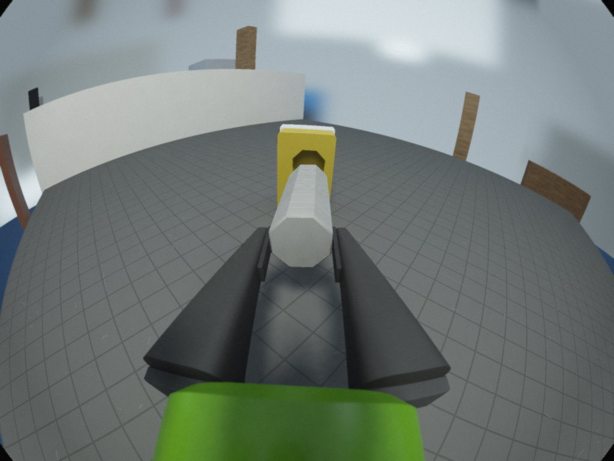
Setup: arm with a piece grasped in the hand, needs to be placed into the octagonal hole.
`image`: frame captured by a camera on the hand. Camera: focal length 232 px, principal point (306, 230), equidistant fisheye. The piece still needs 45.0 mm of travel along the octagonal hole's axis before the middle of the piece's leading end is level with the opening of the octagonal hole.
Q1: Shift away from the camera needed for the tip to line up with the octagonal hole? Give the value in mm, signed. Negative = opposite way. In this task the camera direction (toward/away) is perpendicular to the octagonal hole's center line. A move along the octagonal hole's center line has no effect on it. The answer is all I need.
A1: -2

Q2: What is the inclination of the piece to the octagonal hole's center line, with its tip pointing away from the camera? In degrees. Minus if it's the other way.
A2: +2.8

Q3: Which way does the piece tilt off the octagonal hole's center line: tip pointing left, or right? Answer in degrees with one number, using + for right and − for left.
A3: +1.8

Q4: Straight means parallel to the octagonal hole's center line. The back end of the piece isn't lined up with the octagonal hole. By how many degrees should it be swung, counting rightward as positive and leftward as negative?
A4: +1.8°
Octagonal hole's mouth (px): (308, 166)
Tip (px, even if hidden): (308, 182)
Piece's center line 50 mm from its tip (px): (305, 203)
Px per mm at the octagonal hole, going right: 0.9
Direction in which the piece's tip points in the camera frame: [0.05, -0.51, 0.86]
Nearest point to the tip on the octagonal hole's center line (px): (308, 180)
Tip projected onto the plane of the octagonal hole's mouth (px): (308, 167)
